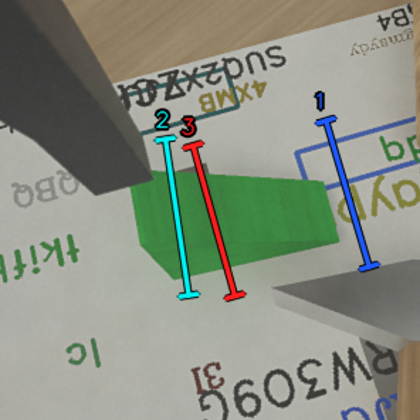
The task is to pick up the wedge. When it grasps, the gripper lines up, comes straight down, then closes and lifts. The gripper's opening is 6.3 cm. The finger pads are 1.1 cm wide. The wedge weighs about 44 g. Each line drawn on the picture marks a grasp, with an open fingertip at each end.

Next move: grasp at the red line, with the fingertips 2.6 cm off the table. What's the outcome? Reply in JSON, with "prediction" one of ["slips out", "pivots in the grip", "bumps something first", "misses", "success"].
{"prediction": "success"}
